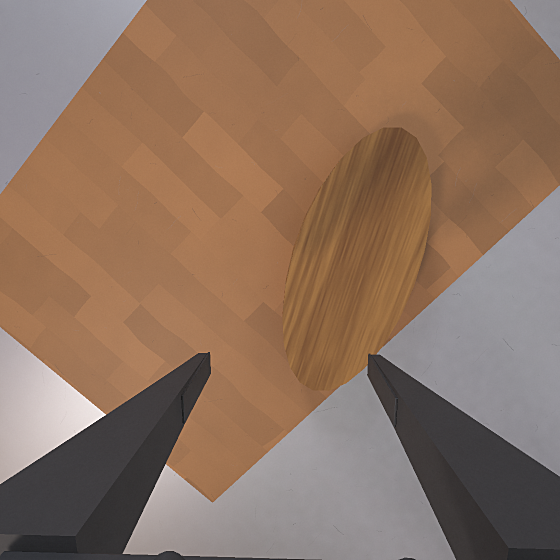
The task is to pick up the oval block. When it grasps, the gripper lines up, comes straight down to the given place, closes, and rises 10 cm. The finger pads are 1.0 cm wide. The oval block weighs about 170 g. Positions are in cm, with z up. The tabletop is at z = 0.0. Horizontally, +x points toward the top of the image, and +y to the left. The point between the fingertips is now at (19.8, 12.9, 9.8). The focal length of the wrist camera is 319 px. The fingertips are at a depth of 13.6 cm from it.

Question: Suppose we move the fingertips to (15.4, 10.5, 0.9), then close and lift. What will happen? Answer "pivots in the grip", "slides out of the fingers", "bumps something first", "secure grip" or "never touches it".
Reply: slides out of the fingers

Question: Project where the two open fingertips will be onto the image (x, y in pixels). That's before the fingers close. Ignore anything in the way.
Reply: (274, 368) and (367, 369)

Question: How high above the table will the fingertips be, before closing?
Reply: 0.9 cm

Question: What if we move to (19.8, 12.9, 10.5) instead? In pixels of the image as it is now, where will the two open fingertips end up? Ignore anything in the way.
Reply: (206, 369) and (371, 372)

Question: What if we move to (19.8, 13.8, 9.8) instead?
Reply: (188, 362) and (344, 364)

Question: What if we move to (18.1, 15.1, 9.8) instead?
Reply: (162, 397) and (314, 400)

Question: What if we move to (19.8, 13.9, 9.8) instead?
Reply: (186, 362) and (342, 364)
